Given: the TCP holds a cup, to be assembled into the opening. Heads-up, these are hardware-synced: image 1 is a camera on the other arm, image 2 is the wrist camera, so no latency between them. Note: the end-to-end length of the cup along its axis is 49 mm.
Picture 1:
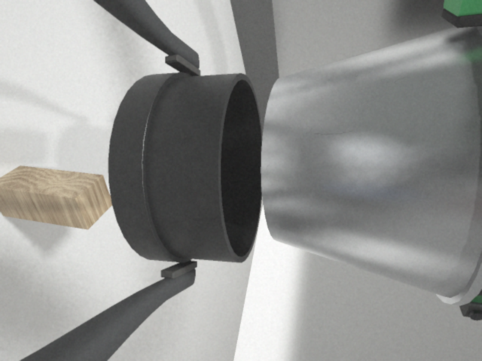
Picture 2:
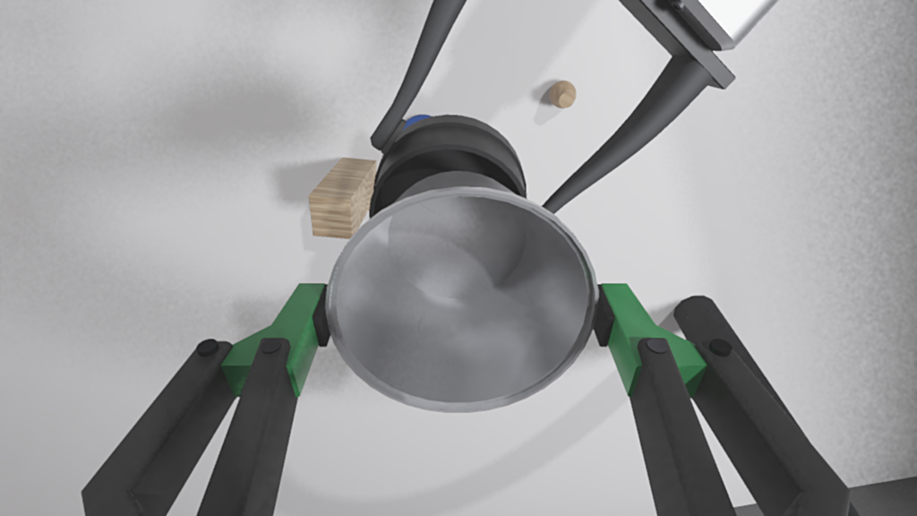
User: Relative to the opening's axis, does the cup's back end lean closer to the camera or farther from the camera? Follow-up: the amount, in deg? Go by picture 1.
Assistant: Closer, 5.6 degrees
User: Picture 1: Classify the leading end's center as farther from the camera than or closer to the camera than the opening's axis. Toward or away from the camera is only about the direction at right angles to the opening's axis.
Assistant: Closer
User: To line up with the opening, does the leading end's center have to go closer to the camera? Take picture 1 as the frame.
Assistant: No
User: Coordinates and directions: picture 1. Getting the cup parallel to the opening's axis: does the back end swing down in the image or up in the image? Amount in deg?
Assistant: Up, 1.2 degrees
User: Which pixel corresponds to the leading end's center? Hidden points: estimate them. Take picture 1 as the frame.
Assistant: (283,160)
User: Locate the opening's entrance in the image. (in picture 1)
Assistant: (247,169)
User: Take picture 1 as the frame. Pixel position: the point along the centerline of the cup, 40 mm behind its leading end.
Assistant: (416,163)
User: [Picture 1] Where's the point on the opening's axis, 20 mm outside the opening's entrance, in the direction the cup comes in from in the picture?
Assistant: (305,169)
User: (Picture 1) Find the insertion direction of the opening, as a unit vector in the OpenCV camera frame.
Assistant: [-0.97, -0.02, 0.24]
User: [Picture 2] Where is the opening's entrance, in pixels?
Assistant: (449,221)
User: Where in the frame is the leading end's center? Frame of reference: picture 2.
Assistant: (457,240)
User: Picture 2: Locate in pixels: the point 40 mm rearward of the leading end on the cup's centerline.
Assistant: (461,300)
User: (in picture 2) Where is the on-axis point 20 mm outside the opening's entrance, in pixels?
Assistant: (448,249)
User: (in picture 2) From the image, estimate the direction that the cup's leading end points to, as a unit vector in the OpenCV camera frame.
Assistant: [-0.04, -0.49, 0.87]
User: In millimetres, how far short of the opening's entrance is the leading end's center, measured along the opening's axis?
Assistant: 12.9 mm
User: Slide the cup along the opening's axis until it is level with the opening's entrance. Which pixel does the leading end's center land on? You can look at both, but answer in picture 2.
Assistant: (457,223)
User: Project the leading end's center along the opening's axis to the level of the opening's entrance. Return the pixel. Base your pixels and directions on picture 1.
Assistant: (246,160)
